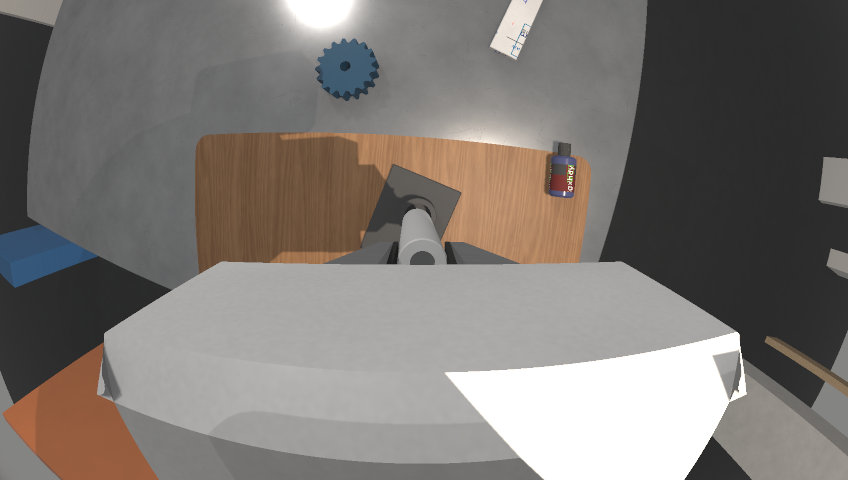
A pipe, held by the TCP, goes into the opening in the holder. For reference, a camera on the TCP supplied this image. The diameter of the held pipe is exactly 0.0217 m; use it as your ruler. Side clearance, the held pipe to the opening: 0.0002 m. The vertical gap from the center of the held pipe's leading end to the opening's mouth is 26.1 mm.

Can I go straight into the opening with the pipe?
No. Tilt the pipe's rear end 2 deg to the left, pivoting on its tip. Shift the pipe 1.1 mm toward the top of the picture. Then slide it straight in.
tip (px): (416, 223)
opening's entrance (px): (417, 216)
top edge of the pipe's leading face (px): (416, 208)
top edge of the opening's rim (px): (417, 203)
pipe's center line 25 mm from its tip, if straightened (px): (416, 229)
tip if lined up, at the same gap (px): (417, 221)
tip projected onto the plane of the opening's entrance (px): (417, 218)
